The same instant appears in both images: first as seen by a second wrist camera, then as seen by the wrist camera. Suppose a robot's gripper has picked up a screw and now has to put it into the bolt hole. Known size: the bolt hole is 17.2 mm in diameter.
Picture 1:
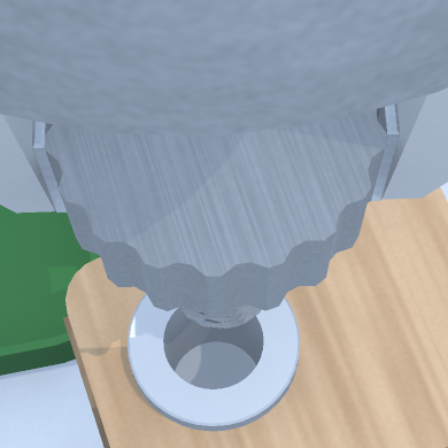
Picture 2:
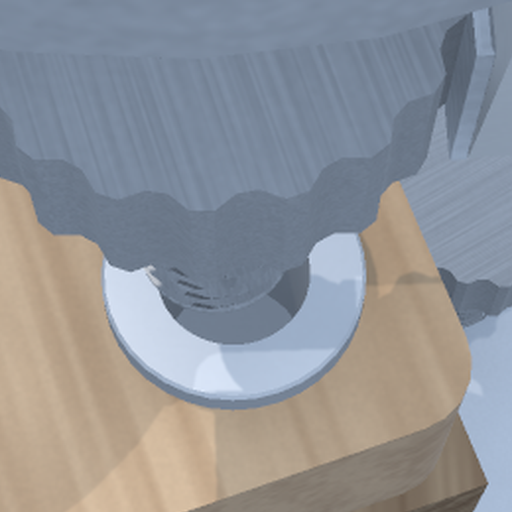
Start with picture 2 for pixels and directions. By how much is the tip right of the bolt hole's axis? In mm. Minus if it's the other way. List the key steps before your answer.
Tip at (215,243), bolt hole at (233,272)
Gap along the axis ≈ 17.6 mm
Pushed straight in, it lands at (217,304)
Its miss has a component of 16.3 px left
Scale that way ≈ 9.02 px/mm
Offset = 16.3 / 9.02 = 1.8 mm
Final answer: -1.8
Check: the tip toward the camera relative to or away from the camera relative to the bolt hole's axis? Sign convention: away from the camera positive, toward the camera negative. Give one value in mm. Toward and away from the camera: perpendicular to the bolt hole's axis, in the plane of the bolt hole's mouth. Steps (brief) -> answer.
Picture 2: tip at (215,243), bolt hole at (233,272)
Picture 1: tip at (221,283), bolt hole at (213,340)
Let g be the gap along the axis, d the offset away from picture 2's camera, and s the offset to the right in picture 2
s ≈ -1.8 mm
In picture 2 it looks 2.9 mm out along the axis: 0.36 g + 0.93 d + 0.01 s = 2.9
In picture 1 it looks 8.9 mm out along the axis: 0.31 g - 0.95 d + 0.04 s = 8.9
Solving: g = 17.6 mm, d = -3.7 mm
Final answer: -3.7
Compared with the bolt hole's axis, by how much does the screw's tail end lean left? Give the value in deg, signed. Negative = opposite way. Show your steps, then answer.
Tip at (215,243)
30 mm back along its center line: (209,108)
If it were straight, that would be at (209,108)
The difference has a component of 0.0 px left
At about 11.83 px/mm, that's 0.0 / 11.83 = 0.0 mm
Its tail end leans asin(0.0 / 30) = 0° that way
Final answer: 0
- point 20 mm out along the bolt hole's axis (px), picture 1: (210,300)
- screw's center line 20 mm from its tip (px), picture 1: (219,232)
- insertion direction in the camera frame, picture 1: [0.04, 0.35, 0.94]
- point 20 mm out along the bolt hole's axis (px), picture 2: (232,199)
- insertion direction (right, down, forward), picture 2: [0.04, 0.35, 0.94]
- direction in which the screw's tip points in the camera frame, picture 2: [0.04, 0.35, 0.94]
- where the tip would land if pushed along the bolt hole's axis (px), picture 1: (223,319)
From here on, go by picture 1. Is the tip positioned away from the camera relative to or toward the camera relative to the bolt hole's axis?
away
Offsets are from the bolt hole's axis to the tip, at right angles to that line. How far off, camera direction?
3.7 mm too far from the camera.
